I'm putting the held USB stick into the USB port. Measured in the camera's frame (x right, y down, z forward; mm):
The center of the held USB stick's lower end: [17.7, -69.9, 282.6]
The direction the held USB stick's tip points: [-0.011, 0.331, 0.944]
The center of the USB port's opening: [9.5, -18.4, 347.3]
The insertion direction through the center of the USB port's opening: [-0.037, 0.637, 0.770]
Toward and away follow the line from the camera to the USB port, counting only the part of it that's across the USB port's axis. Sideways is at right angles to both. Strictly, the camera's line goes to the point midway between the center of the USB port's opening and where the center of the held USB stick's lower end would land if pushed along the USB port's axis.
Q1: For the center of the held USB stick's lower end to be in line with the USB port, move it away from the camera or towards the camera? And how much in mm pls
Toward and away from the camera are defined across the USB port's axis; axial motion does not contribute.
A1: 1.0 mm away
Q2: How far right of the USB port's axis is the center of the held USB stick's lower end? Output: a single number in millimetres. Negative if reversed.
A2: 5.3
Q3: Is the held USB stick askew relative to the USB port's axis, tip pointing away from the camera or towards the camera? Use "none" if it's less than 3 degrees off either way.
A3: away
